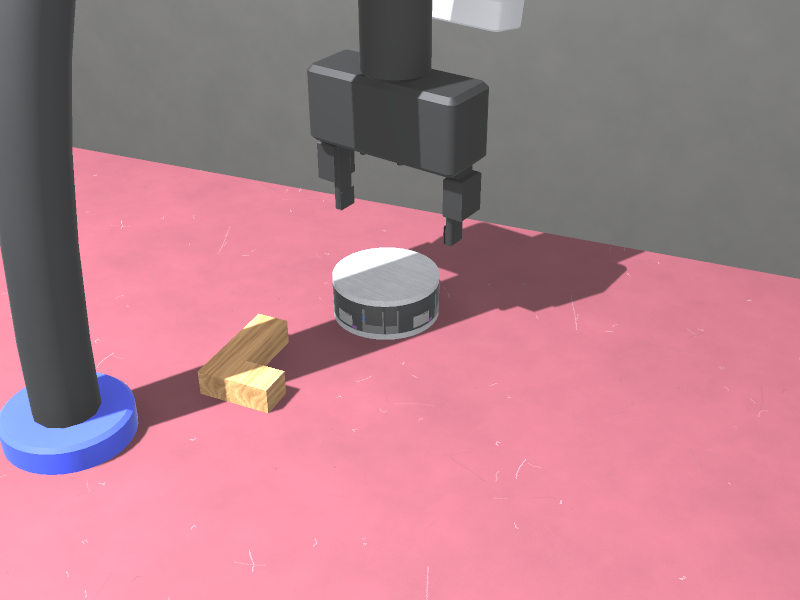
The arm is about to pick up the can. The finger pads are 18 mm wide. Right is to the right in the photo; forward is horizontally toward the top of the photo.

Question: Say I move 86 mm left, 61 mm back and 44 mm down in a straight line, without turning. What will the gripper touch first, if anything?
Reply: Nothing
